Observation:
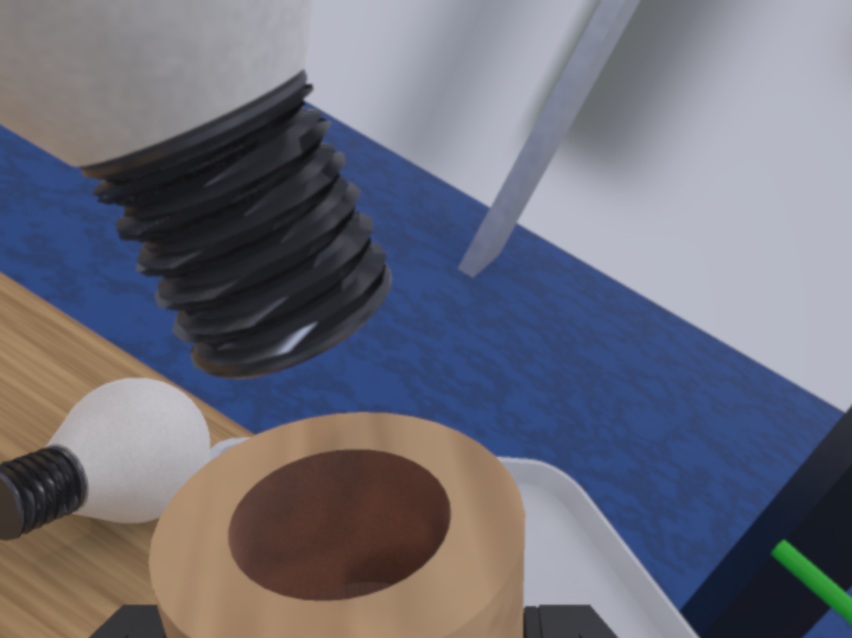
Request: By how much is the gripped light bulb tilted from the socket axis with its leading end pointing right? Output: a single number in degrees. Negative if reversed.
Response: 17

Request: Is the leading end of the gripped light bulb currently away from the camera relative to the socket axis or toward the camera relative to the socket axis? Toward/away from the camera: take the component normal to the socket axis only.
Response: away

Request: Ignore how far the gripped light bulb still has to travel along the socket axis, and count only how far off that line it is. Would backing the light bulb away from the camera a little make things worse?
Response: Yes

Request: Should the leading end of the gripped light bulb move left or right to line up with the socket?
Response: right

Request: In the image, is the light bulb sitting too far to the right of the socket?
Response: No

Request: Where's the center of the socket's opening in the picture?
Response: (340, 515)

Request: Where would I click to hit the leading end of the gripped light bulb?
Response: (296, 318)

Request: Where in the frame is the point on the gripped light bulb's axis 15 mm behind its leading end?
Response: (204, 137)

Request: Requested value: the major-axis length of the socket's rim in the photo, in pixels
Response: 225 px

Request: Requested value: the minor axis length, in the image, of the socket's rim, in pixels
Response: 148 px

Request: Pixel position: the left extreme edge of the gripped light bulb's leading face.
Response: (204, 356)

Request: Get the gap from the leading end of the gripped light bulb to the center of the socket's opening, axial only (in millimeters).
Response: 16.3 mm

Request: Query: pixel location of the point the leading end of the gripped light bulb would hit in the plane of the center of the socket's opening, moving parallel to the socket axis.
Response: (319, 483)
